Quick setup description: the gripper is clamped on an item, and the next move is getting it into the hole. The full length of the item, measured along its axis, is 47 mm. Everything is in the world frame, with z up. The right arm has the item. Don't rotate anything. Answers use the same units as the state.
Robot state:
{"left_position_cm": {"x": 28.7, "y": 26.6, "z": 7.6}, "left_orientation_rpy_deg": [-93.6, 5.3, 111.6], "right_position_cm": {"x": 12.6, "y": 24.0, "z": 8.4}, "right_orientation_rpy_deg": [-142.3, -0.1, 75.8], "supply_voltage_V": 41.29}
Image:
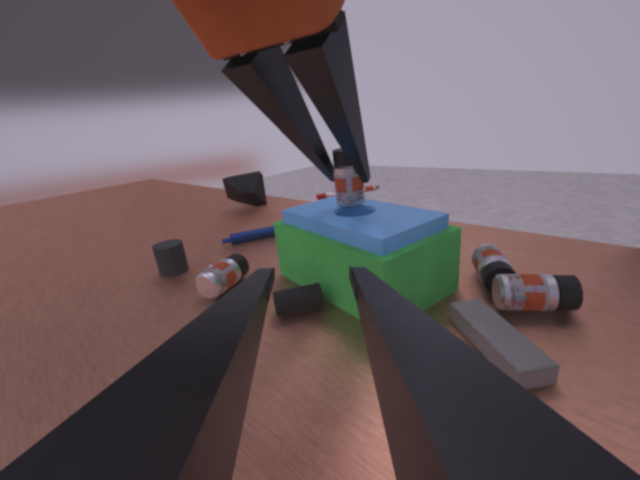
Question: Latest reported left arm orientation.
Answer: [-93.6, 5.3, 111.6]
